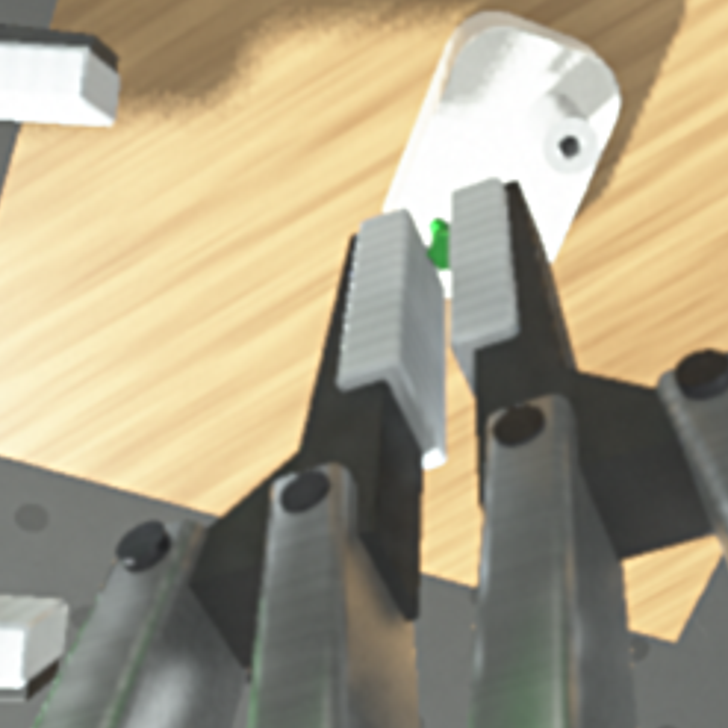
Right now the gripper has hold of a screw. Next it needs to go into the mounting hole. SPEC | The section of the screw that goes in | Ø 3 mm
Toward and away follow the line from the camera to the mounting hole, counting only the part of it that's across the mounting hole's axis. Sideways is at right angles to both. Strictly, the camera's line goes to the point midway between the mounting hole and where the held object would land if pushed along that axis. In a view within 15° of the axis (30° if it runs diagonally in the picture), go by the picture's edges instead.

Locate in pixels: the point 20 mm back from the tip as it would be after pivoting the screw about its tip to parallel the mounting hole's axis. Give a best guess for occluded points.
[450, 280]
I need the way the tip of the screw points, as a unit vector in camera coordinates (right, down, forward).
[-0.06, -0.13, 0.99]
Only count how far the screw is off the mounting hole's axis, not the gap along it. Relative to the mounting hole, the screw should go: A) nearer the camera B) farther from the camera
A
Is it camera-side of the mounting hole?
No.
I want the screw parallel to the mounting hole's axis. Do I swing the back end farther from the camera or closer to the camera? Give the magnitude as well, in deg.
Farther, 12°
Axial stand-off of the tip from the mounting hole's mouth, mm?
3.6 mm
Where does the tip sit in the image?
[438, 225]
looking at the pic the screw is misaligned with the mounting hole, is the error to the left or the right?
to the left
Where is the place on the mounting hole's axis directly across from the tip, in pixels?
[575, 154]
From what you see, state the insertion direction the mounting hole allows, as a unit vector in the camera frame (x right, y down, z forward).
[-0.08, -0.33, 0.94]
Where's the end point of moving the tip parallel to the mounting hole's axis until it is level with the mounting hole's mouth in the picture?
[436, 217]
